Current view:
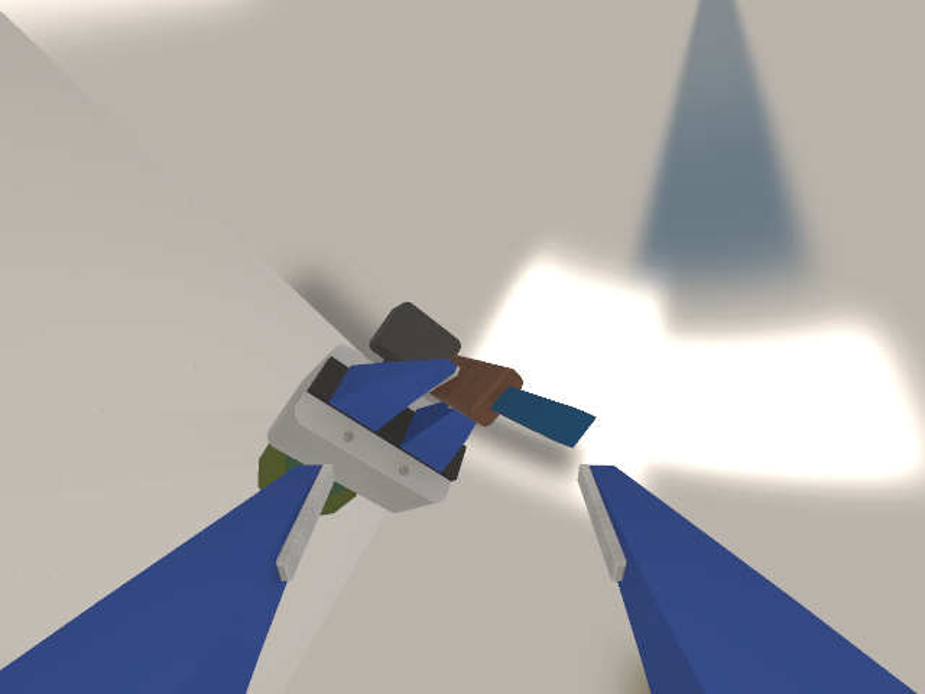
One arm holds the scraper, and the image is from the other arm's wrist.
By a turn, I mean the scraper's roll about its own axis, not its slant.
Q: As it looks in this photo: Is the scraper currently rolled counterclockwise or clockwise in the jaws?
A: clockwise
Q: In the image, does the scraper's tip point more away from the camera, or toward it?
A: toward
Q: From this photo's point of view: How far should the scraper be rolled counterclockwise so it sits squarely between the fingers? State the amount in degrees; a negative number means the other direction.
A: 8.3
